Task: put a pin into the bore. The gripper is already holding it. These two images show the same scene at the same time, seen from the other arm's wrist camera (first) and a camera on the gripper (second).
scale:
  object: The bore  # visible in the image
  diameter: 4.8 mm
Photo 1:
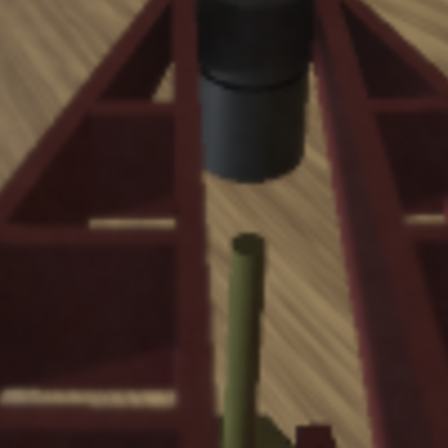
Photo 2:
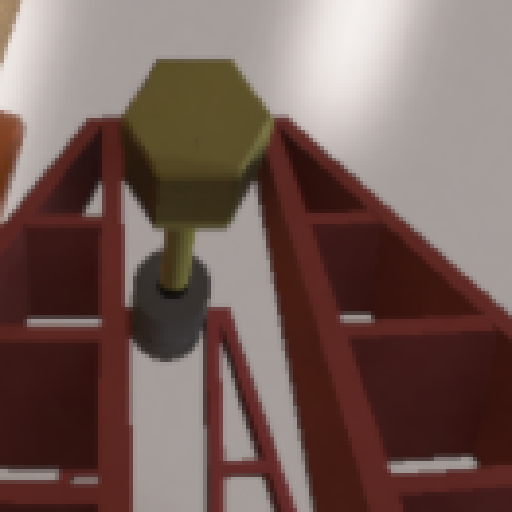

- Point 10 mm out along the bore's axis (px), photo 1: [245, 213]
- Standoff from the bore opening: 12.3 mm
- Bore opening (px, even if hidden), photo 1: [248, 147]
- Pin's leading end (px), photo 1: [249, 244]
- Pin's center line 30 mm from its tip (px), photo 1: [240, 411]
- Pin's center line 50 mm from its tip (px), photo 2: [195, 133]
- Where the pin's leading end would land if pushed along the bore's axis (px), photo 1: [253, 163]
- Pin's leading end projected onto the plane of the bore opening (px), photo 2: [170, 302]
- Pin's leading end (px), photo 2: [173, 276]
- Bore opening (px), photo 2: [172, 285]
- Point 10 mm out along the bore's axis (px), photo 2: [175, 264]

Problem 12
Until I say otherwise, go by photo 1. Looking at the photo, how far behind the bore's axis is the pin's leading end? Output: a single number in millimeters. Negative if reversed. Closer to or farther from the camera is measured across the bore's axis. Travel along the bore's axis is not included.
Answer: -2.7

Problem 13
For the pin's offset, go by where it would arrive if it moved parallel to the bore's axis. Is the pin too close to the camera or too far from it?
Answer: Too close

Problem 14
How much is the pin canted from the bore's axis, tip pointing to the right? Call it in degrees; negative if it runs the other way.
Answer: 0
